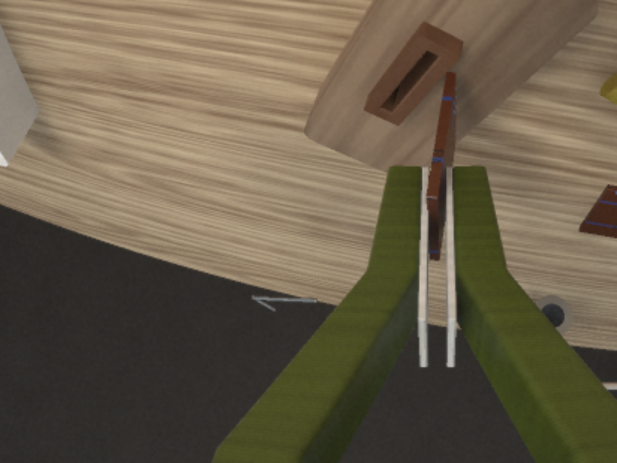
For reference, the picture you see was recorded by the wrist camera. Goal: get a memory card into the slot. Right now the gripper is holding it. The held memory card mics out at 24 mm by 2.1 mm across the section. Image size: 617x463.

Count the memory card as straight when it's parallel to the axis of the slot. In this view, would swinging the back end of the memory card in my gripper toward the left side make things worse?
No

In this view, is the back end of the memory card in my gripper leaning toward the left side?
No

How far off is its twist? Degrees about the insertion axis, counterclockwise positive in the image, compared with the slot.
+29.3

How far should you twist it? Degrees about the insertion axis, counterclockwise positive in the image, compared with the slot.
-29.3

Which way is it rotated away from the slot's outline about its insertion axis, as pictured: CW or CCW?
CCW

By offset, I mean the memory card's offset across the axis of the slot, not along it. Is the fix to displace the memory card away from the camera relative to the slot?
No

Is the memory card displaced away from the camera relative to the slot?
Yes

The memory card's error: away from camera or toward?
Away from the camera.

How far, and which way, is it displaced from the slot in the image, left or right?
10.8 mm right

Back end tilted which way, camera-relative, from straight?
Toward the camera.

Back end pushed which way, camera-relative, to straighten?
Away from the camera.
